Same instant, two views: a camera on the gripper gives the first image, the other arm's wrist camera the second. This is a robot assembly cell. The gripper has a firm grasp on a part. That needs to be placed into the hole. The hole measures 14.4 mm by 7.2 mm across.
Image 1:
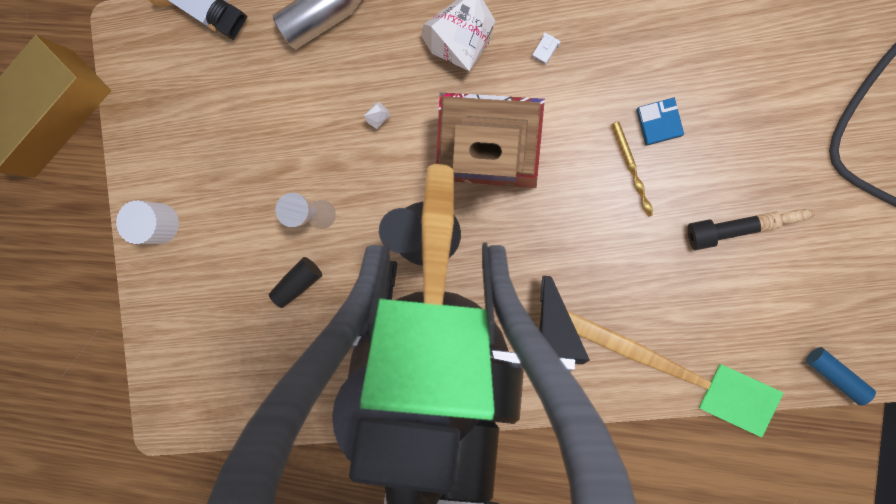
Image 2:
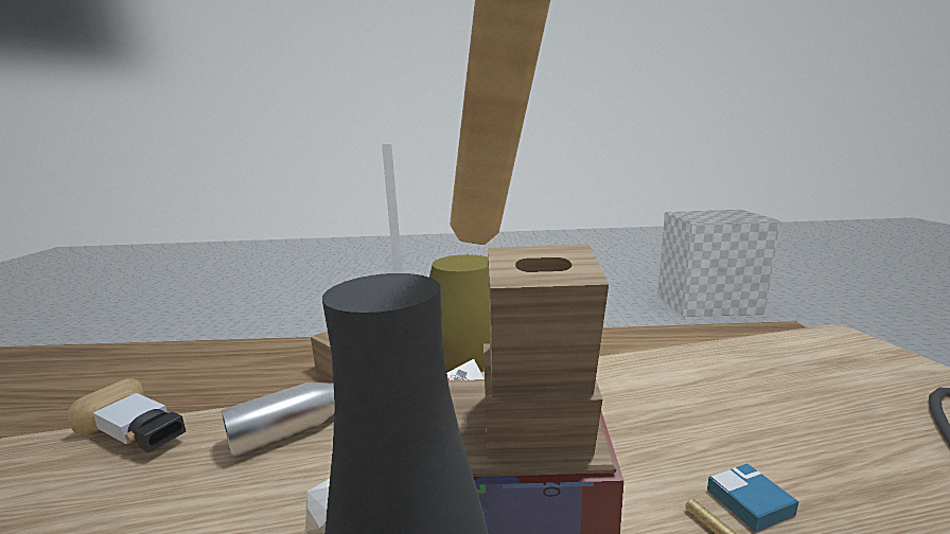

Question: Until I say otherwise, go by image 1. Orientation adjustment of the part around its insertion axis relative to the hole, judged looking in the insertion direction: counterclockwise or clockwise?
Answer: counterclockwise
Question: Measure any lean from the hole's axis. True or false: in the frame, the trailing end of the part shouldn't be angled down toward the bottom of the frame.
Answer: True
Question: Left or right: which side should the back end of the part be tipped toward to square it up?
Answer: Left
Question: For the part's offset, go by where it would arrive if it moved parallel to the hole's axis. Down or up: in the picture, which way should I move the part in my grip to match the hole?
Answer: up
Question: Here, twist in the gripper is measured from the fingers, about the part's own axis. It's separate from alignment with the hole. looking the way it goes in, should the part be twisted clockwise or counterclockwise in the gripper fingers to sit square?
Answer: counterclockwise
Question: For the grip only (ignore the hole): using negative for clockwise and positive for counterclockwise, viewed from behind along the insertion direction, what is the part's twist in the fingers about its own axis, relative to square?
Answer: -7°
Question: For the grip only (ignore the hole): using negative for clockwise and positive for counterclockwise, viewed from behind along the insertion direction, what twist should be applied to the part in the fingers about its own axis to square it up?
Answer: 7°
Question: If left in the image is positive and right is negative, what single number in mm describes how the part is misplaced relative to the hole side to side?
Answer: +18.1 mm
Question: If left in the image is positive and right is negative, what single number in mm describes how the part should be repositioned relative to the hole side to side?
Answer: -18.1 mm
